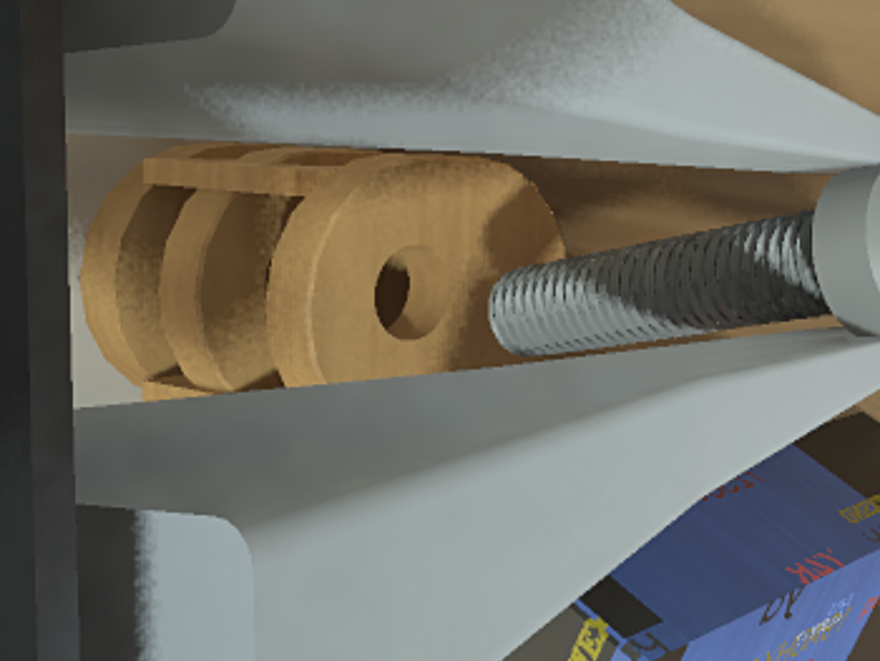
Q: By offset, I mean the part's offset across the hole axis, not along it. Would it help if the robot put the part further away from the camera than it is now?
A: Yes
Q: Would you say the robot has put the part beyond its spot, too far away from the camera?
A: No
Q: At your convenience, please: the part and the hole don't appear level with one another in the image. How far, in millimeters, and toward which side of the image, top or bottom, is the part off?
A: Toward the bottom, 0.6 mm
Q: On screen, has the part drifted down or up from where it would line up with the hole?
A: Down
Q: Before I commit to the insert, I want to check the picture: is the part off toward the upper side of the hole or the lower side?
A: It's off toward the lower side in the picture.
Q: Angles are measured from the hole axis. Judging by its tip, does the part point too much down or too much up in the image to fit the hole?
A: down
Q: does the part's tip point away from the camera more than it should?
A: yes
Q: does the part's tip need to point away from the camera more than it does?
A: no
